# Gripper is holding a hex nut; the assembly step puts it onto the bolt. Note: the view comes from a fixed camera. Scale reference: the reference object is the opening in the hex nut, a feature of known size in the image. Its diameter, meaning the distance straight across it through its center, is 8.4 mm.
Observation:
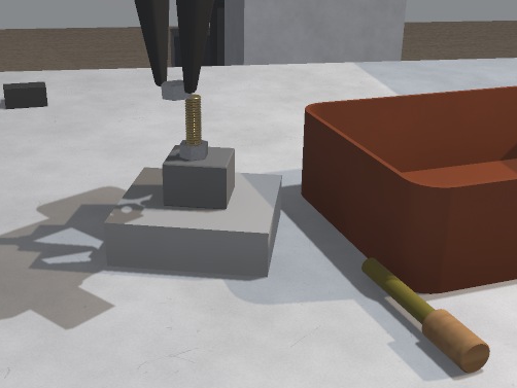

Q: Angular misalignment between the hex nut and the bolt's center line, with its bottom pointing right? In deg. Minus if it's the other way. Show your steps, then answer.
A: Bottom at [177, 97]
10 mm back along its center line: [175, 76]
If it were straight, that would be at [176, 76]
The difference has a component of 0.9 px left
At about 2.17 px/mm, that's 0.9 / 2.17 = 0.4 mm
Its tail end leans asin(0.4 / 10) = 2° that way, so its bottom points right
Answer: 2
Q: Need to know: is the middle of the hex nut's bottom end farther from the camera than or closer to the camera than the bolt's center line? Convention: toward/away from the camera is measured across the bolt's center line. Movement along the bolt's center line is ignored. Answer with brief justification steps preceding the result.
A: Bottom at [177, 97], bolt at [192, 96]
Gap along the axis ≈ 1.3 mm
Pushed straight on, it lands at [177, 100]
Its miss has a component of 3.8 px closer to the camera
Scale that way ≈ 0.56 px/mm
Offset = 3.8 / 0.56 = 6.8 mm
Answer: Closer
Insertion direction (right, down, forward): [-0.02, 0.91, 0.41]
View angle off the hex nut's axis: 77°
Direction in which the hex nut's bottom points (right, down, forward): [0.03, 0.93, 0.38]
